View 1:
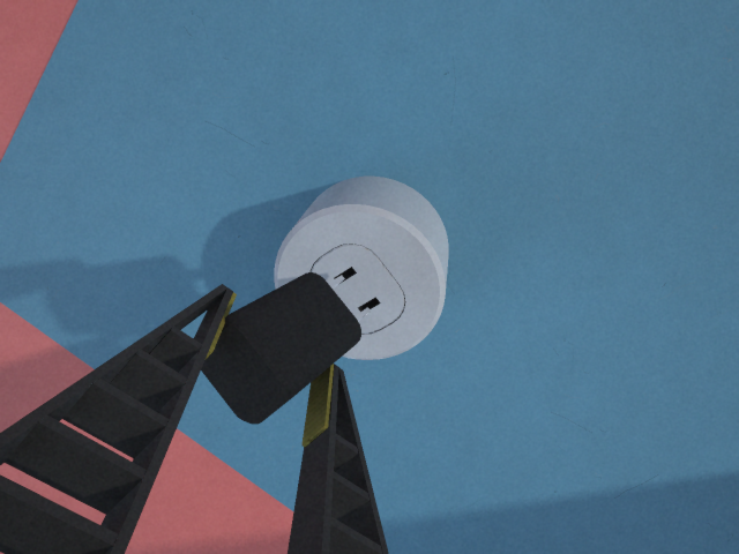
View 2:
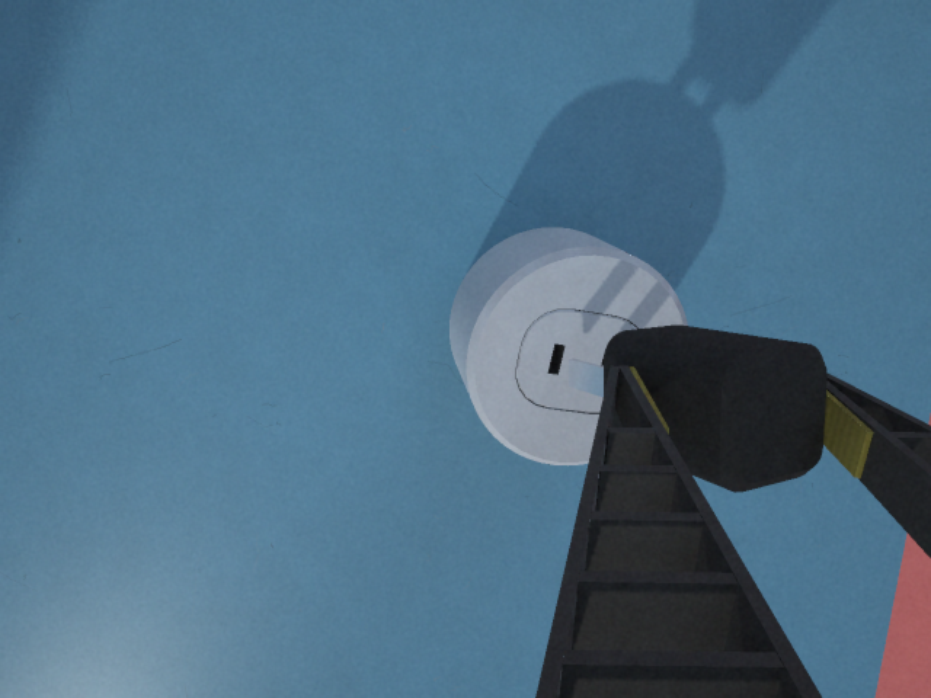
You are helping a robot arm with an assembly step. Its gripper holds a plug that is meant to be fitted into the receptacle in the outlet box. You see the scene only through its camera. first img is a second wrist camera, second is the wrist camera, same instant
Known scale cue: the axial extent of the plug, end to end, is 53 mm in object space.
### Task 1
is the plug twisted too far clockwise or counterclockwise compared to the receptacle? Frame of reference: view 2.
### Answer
counterclockwise
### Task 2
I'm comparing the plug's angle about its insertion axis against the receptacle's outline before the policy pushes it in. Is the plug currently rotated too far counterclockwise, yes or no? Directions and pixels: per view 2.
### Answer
Yes.
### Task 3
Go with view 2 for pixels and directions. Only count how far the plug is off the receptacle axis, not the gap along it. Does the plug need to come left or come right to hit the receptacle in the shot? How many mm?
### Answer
Left, 1.0 mm
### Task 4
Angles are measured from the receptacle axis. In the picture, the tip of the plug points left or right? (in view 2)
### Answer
left
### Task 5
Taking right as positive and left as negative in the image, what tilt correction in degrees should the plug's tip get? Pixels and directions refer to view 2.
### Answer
17°
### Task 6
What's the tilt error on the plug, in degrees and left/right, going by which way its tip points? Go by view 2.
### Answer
17° left
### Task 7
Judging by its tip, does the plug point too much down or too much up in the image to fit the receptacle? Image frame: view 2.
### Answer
down
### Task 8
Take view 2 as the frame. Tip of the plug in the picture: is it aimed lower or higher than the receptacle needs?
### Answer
lower
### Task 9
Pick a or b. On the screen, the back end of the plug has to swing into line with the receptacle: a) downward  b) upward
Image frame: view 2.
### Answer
a
